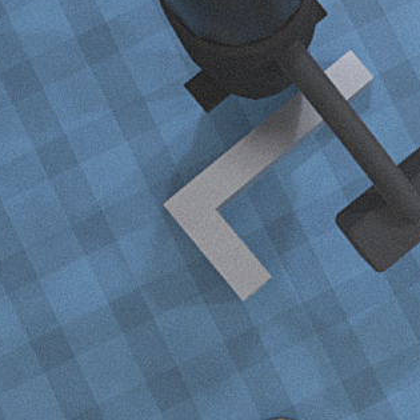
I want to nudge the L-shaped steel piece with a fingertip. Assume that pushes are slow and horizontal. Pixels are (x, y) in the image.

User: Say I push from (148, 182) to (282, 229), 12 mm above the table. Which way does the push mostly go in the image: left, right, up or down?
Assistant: right

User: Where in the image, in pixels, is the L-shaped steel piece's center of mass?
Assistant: (259, 173)

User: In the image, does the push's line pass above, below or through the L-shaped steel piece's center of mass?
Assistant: Below it

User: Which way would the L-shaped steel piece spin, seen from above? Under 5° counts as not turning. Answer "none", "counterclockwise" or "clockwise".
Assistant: counterclockwise
